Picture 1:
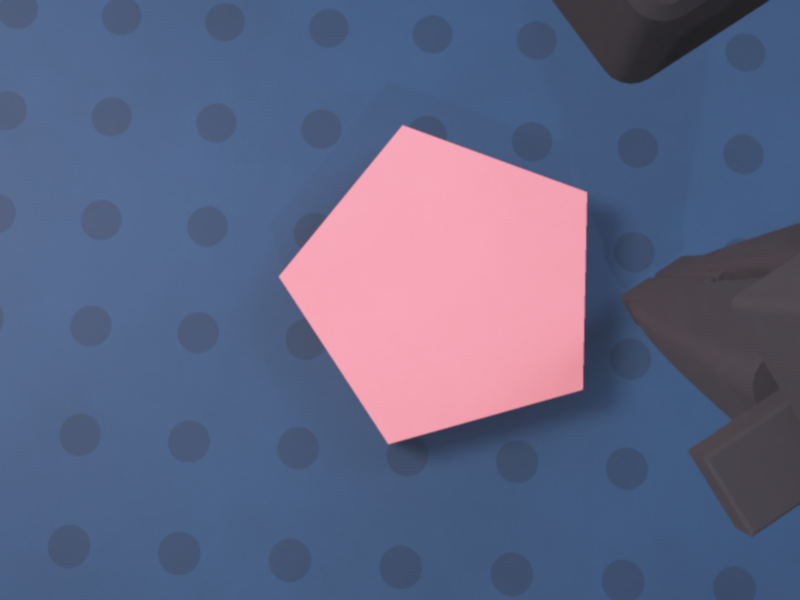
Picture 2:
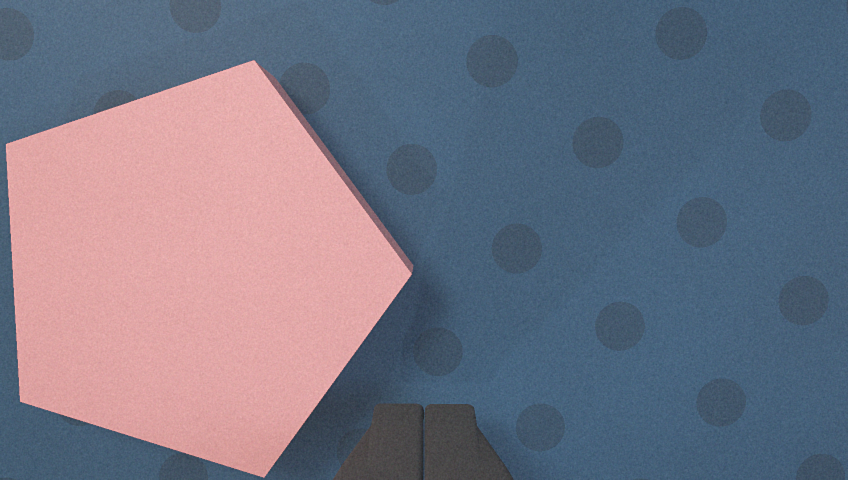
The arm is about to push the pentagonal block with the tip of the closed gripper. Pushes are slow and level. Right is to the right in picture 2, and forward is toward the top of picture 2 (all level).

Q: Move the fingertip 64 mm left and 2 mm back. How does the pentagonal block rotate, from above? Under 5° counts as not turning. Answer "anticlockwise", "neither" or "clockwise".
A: clockwise
